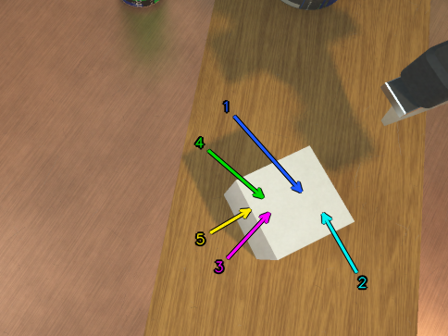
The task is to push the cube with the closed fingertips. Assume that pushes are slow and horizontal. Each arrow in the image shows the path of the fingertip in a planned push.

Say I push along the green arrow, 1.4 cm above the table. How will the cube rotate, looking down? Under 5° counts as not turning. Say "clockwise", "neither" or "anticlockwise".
neither
